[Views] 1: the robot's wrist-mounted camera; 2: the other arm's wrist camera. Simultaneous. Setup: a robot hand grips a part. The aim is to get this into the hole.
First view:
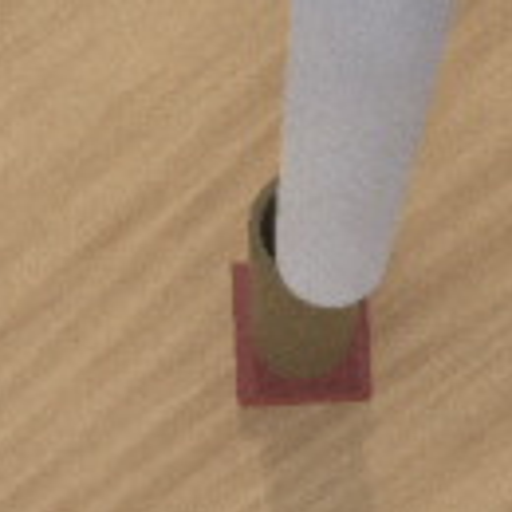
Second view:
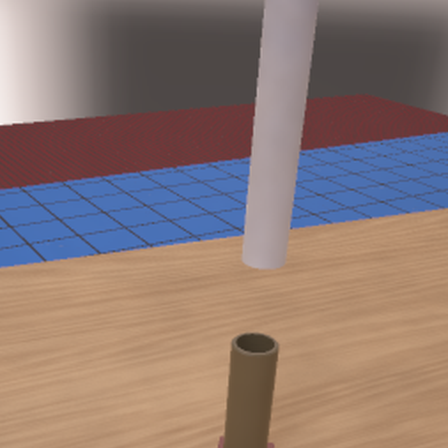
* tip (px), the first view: [331, 249]
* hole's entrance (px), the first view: [310, 227]
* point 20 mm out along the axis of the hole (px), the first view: [316, 158]
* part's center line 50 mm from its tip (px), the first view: [370, 8]
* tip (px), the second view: [263, 260]
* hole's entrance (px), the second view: [255, 343]
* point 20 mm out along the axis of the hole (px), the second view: [262, 274]
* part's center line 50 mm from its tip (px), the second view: [289, 22]
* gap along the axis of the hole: 28.4 mm
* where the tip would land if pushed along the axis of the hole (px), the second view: [253, 364]
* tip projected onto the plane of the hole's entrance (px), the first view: [321, 333]
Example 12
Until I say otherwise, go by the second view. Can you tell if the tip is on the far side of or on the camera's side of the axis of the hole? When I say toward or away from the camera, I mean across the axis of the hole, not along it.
camera's side
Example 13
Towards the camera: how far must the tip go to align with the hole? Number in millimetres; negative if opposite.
-10.9
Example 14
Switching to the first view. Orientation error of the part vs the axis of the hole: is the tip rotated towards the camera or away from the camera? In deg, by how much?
0°
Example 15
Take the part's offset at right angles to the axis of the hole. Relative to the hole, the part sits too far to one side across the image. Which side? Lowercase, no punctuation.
right
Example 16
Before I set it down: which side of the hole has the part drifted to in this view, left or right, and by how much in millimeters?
Right, 2.3 millimeters
